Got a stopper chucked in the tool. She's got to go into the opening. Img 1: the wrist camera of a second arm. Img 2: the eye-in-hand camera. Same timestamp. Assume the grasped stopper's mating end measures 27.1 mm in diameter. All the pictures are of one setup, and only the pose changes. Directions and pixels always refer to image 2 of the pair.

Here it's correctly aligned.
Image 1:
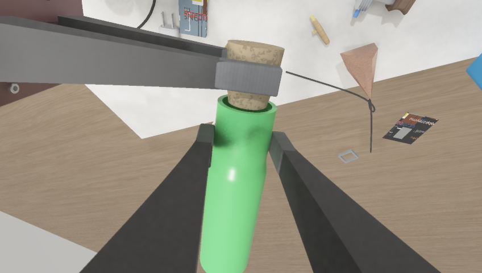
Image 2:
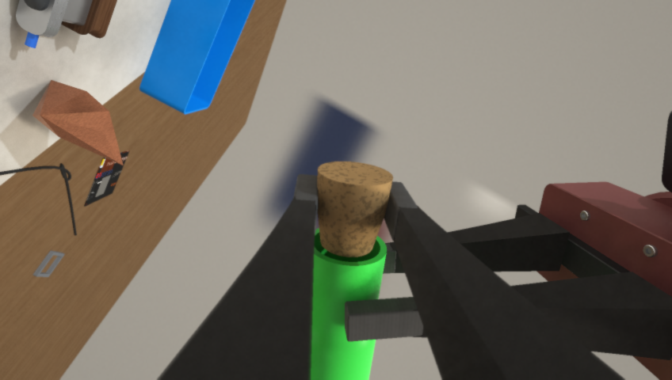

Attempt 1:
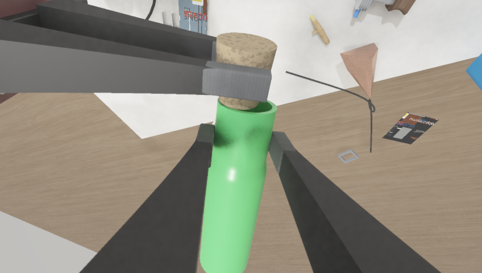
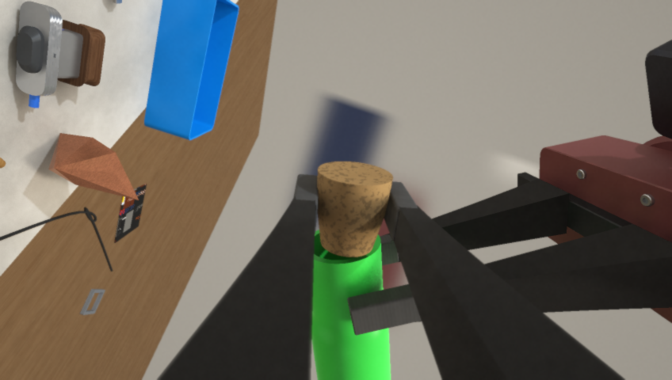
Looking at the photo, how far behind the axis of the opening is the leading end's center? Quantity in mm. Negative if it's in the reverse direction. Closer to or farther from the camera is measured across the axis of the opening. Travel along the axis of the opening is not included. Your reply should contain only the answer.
-5
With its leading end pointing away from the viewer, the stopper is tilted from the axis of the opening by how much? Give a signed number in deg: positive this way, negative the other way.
0
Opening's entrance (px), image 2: [341, 242]
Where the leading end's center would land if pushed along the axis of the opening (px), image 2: [347, 247]

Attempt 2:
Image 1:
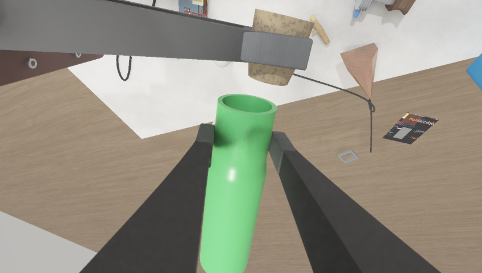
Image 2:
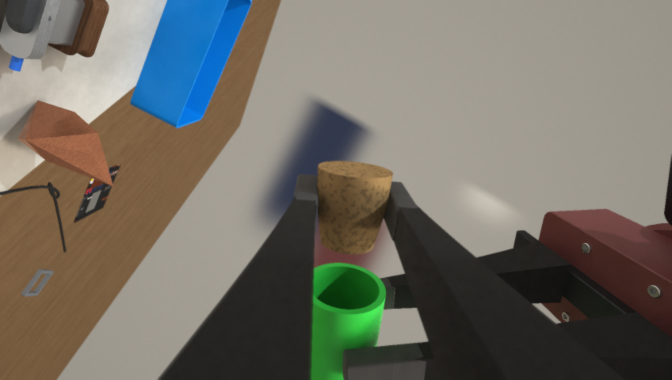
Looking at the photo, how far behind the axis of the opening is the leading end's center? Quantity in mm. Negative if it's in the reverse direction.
9
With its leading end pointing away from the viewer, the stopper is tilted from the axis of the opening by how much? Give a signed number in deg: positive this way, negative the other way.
-5
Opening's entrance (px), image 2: [344, 285]
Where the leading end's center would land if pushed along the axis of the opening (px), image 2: [343, 273]

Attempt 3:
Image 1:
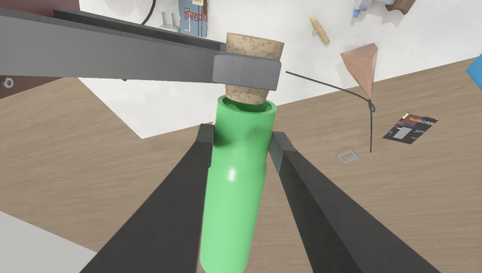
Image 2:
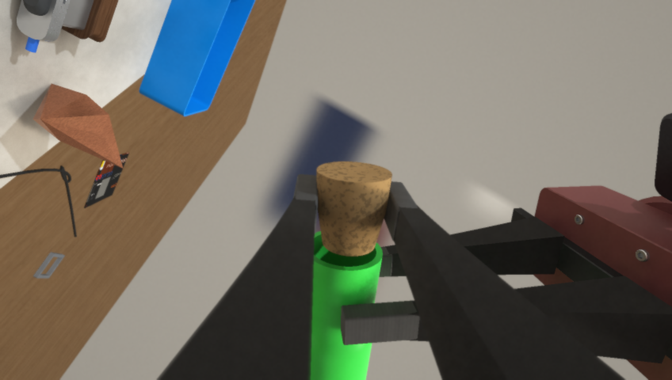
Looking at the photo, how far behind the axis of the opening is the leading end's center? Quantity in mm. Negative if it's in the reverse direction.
-1
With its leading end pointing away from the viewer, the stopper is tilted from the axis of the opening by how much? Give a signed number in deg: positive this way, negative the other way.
-1
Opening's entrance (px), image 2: [343, 247]
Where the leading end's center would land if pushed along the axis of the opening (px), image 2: [347, 250]

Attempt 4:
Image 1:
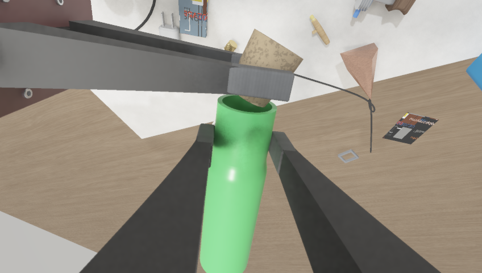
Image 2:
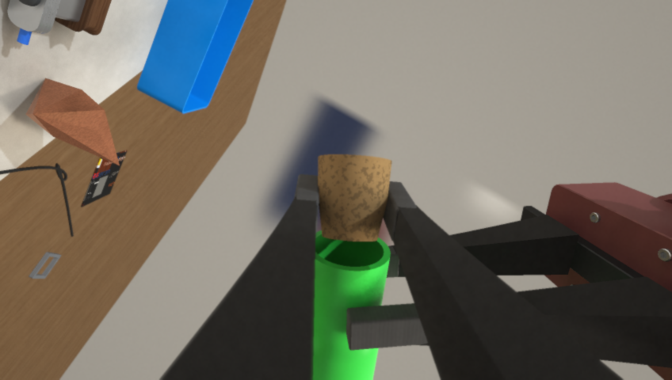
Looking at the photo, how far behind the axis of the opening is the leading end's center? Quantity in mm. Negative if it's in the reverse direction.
0
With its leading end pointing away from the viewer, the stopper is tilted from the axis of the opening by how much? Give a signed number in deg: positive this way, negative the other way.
-21
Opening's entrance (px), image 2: [348, 246]
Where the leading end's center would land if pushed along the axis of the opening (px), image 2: [348, 246]
